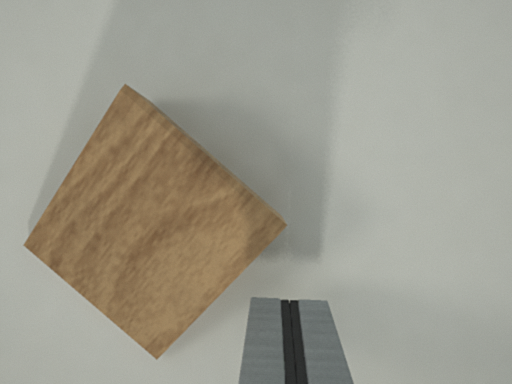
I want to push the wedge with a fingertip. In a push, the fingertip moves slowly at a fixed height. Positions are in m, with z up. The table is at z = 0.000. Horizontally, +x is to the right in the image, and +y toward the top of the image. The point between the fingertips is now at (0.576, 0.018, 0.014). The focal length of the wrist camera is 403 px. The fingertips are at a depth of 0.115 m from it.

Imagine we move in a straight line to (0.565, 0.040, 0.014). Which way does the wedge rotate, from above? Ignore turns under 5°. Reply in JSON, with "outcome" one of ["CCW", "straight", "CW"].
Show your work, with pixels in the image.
The push goes from (287, 325) to (249, 248).
In the image, it goes mostly up.
The center of mass is at (164, 213). Projected to the push's height, it's at (159, 215).
The push's line passes right of the center of mass.
Pushing up, right of the center of mass, turns it counterclockwise.
Answer: {"outcome": "CCW"}
